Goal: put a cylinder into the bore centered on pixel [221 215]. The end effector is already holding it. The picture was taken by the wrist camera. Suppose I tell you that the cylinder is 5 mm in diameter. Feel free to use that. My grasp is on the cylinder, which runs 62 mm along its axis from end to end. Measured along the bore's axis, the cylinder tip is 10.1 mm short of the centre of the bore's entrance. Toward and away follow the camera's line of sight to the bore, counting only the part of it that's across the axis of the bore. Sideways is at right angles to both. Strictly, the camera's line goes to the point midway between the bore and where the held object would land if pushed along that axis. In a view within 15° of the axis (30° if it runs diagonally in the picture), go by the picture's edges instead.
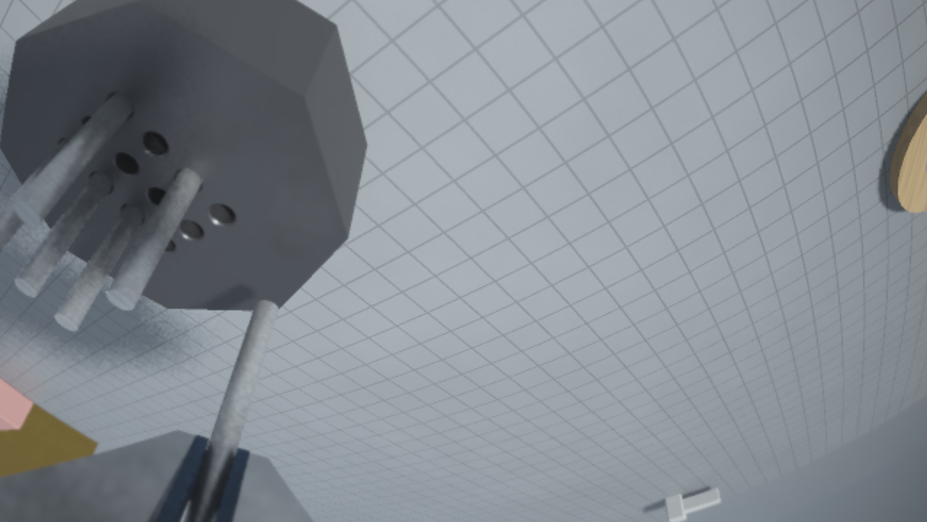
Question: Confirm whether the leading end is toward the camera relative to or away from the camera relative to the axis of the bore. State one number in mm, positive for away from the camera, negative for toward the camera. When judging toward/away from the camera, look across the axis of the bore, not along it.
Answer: +10.4
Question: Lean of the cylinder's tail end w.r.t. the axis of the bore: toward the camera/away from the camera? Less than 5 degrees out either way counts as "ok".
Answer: ok
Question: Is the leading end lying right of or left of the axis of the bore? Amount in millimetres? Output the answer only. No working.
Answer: 15.6 mm right
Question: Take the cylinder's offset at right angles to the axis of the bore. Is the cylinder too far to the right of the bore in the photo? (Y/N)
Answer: Y
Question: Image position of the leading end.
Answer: (266, 307)
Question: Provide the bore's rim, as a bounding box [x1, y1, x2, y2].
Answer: [209, 204, 234, 225]
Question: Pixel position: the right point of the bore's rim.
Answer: (234, 220)
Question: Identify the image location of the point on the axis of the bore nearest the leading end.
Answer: (205, 249)
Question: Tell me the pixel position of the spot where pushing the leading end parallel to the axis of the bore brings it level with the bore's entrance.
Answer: (278, 272)
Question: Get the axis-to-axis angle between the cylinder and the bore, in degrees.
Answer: 0.0
